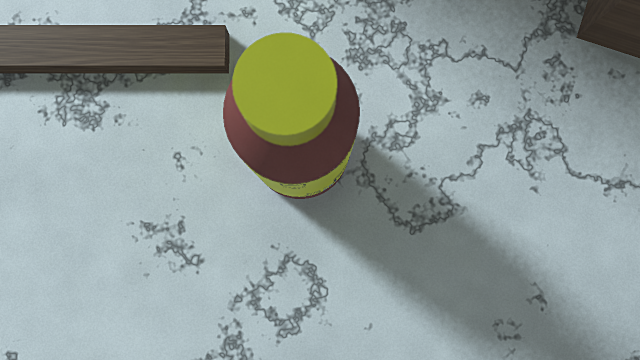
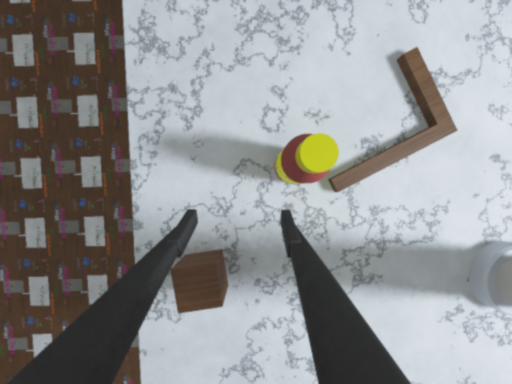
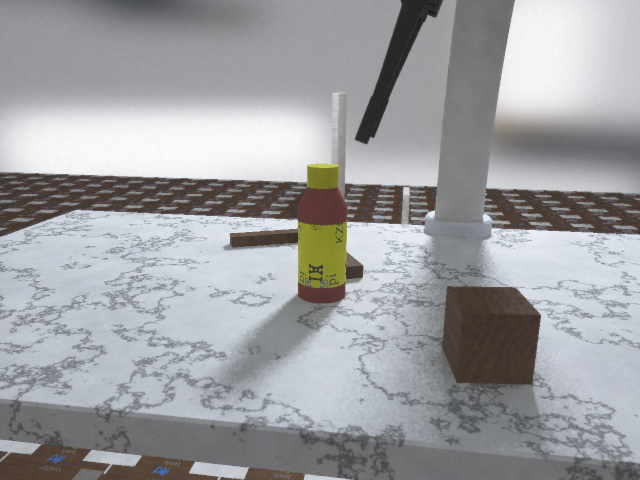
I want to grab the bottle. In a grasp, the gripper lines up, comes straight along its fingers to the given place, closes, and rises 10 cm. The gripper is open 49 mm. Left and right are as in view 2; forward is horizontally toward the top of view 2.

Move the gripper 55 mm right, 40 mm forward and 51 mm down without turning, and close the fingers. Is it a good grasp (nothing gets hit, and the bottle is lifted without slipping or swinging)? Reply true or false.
true

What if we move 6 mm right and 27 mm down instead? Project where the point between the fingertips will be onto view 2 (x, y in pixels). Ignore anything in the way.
(250, 210)

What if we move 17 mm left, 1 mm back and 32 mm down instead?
(219, 211)

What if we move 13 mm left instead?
(216, 216)

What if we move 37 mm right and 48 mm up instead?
(327, 235)
